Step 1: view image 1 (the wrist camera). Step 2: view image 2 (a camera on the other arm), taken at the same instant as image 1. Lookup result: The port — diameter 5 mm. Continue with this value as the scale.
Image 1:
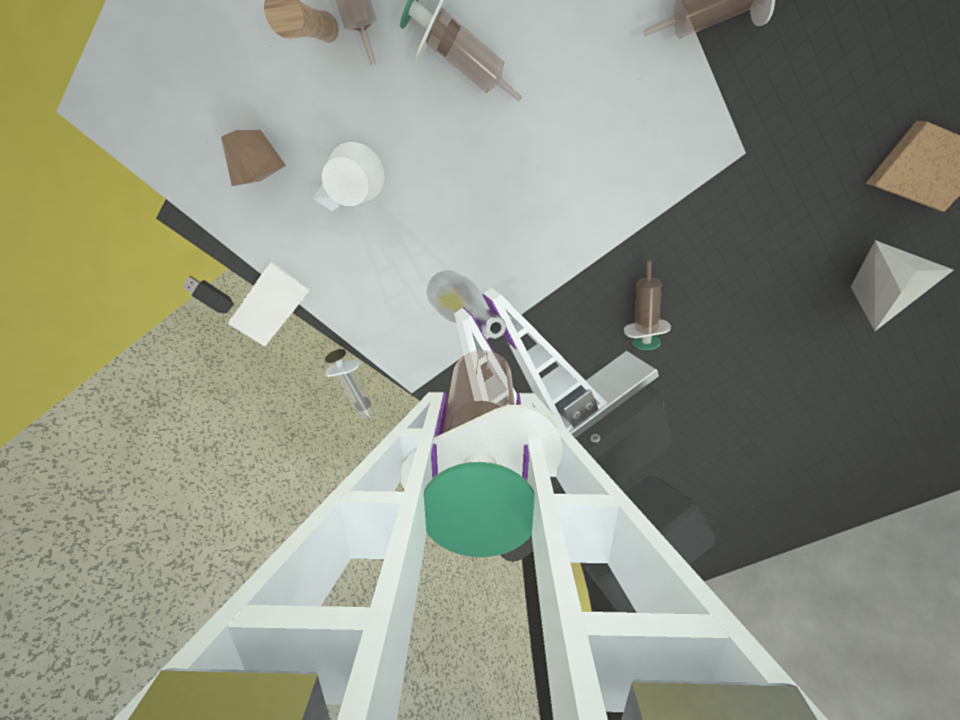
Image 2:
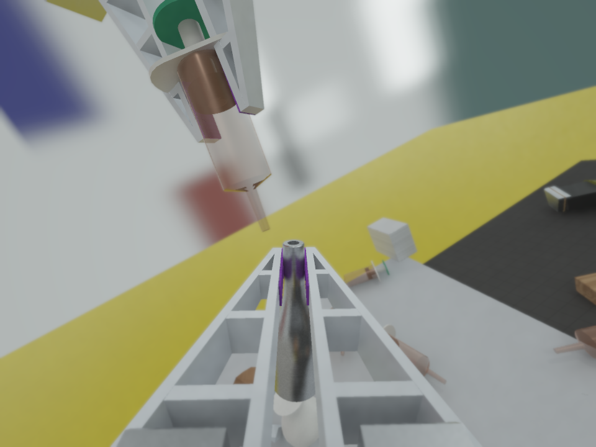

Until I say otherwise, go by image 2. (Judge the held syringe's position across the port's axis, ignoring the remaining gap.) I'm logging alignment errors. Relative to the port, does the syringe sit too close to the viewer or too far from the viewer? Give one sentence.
It sits too close to the viewer.
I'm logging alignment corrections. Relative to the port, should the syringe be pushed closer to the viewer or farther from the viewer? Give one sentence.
It should be pushed farther from the viewer.
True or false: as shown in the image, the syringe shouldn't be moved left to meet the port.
True
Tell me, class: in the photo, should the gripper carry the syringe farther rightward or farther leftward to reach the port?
It should carry it farther rightward.
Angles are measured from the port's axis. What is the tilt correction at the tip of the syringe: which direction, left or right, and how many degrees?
Left, 18.4°
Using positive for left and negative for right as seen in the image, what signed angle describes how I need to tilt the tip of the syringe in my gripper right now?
18.4°
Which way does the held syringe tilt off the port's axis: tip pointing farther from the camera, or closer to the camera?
closer
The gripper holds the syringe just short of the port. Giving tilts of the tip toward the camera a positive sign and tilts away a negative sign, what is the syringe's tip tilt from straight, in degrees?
+10.6°
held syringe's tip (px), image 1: [482, 353]
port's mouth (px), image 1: [495, 327]
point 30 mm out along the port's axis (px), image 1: [530, 353]
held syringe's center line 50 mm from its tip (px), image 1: [480, 426]
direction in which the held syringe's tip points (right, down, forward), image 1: [0.02, -0.41, 0.91]
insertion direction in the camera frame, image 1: [-0.34, -0.36, 0.87]
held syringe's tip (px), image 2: [266, 230]
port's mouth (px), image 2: [293, 242]
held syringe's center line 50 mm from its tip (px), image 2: [219, 107]
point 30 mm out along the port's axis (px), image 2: [291, 168]
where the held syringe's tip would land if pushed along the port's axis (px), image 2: [267, 245]
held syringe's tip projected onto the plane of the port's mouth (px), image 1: [477, 348]
